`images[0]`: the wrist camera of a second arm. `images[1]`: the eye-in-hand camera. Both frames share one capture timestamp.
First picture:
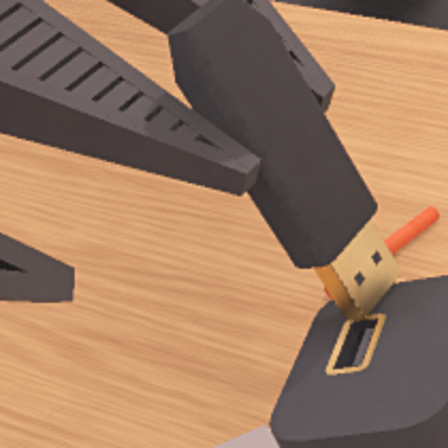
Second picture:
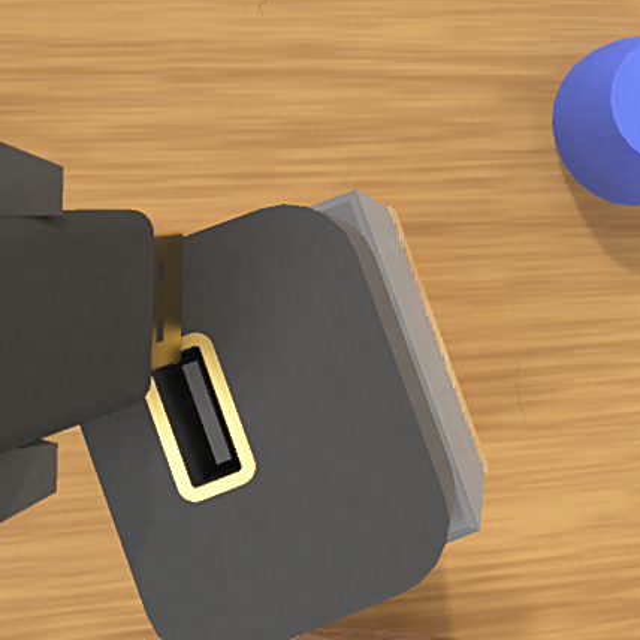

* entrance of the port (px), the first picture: (356, 343)
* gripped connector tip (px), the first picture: (374, 296)
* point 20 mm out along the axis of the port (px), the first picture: (310, 237)
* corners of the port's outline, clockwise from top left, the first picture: (351, 322), (379, 318), (361, 366), (332, 370)
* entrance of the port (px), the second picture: (195, 416)
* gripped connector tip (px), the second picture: (158, 296)
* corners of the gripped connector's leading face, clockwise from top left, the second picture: (135, 230), (184, 230), (181, 362), (133, 361)
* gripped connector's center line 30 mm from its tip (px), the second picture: (13, 325)
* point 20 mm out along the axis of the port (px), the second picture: (151, 437)
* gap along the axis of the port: 1 mm
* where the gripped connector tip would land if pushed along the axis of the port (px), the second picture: (160, 296)
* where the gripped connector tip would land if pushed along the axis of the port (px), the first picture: (376, 300)
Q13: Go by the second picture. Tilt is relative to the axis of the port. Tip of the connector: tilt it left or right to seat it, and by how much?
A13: Left by 9°
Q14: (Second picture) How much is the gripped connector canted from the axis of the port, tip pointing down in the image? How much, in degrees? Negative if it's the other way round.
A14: -3
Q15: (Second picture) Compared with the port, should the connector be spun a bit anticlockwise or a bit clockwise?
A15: anticlockwise
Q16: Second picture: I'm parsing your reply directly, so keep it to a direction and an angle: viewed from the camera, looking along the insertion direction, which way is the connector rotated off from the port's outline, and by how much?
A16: clockwise 21°
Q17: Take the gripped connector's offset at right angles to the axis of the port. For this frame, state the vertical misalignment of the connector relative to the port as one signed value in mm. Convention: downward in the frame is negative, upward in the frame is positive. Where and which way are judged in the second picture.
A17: +11 mm
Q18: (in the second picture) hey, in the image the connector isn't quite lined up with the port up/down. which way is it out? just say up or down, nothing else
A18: up
